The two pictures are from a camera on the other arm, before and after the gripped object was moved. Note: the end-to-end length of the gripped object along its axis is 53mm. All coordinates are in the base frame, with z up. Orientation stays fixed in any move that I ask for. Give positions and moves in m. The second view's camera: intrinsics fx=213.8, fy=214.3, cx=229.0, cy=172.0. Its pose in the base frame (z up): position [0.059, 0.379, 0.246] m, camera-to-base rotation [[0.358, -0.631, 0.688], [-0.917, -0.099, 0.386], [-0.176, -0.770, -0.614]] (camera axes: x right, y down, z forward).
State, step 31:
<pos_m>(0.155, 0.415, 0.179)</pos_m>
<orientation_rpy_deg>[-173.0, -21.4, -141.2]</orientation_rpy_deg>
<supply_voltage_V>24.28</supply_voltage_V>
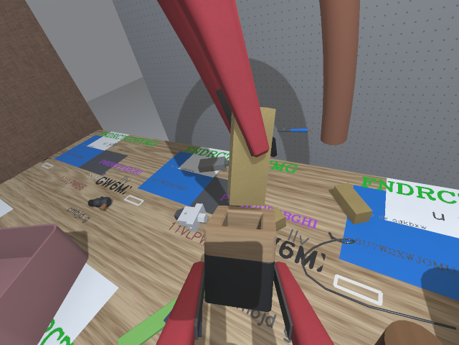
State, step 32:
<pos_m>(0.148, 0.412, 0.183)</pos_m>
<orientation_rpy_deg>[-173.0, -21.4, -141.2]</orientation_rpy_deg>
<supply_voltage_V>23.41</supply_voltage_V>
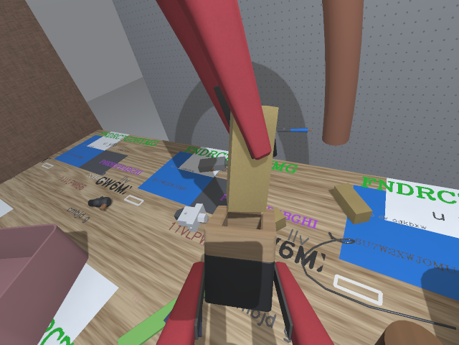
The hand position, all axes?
(0.148, 0.412, 0.183)
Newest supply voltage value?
23.41 V
